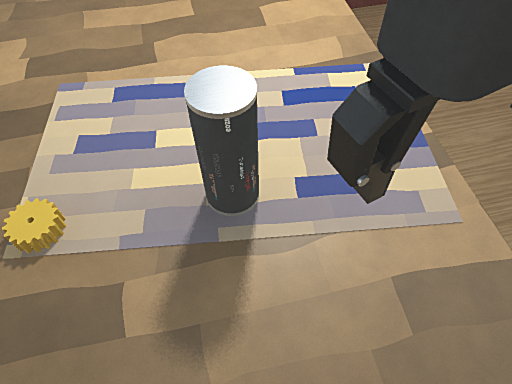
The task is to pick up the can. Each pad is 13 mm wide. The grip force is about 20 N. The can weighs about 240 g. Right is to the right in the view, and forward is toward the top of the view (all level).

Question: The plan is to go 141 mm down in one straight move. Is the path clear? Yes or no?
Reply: Yes
